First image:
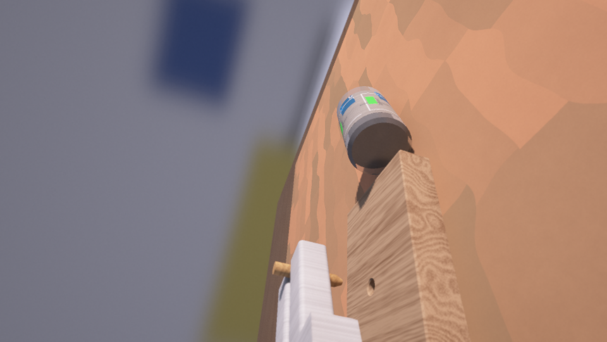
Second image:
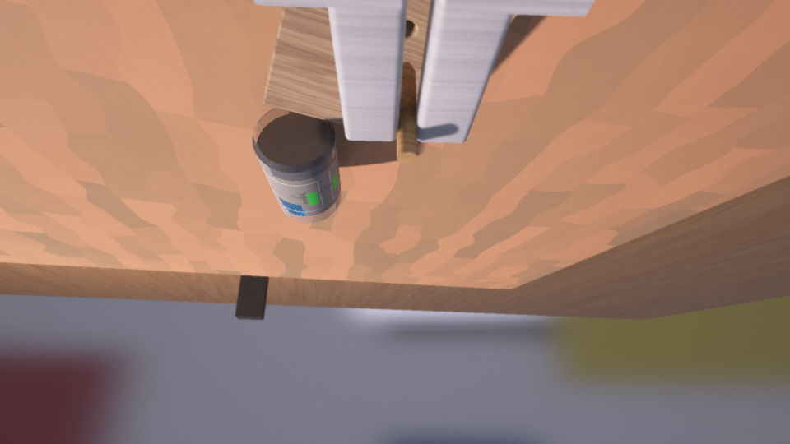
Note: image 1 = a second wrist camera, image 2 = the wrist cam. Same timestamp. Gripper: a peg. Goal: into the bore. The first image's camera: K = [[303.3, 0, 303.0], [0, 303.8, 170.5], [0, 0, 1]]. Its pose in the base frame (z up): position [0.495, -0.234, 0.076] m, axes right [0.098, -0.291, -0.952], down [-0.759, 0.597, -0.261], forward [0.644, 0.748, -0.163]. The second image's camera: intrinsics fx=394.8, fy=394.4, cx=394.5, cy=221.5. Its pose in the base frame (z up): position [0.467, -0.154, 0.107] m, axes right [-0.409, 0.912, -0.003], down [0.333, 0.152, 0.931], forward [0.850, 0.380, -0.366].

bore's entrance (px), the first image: (370, 286)
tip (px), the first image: (341, 282)
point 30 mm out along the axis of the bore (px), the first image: (303, 272)
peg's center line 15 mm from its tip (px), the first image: (307, 274)
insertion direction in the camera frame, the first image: [0.95, 0.26, 0.16]
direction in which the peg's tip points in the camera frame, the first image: [0.95, 0.26, 0.16]
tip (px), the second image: (406, 64)
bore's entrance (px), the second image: (405, 30)
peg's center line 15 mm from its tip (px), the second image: (406, 110)
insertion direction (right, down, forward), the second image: [0.00, -0.93, 0.37]
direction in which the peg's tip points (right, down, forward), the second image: [0.00, -0.93, 0.37]
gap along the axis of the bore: 13.3 mm
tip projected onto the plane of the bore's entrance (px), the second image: (406, 27)
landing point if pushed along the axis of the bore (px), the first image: (371, 288)

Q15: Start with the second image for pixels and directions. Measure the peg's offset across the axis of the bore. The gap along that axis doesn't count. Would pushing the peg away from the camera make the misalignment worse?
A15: No

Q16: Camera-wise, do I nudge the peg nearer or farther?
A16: farther

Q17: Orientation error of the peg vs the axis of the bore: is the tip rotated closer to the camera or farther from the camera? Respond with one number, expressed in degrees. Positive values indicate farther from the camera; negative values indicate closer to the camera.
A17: 0.0
